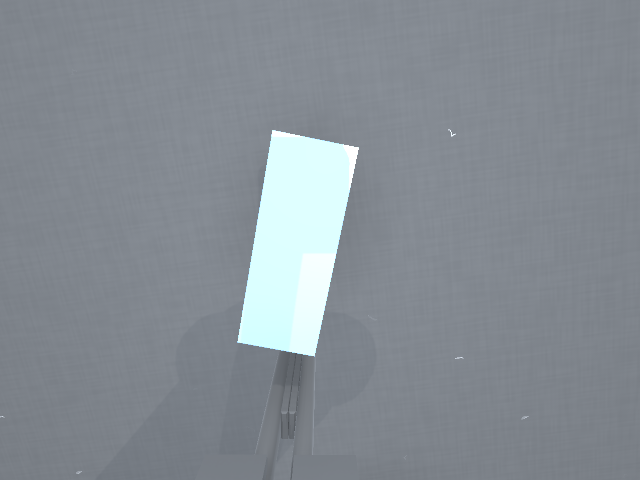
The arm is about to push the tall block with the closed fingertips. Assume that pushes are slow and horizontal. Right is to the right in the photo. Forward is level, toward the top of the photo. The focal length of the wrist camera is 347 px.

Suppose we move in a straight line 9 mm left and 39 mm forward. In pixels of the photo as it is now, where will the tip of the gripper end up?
[272, 269]

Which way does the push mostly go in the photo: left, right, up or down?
up

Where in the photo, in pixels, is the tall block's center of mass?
[301, 230]

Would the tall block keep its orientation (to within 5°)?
No.

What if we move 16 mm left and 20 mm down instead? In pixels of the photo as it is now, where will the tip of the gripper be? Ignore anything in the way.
[265, 338]

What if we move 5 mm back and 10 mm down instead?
[298, 359]

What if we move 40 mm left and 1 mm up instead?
[200, 361]
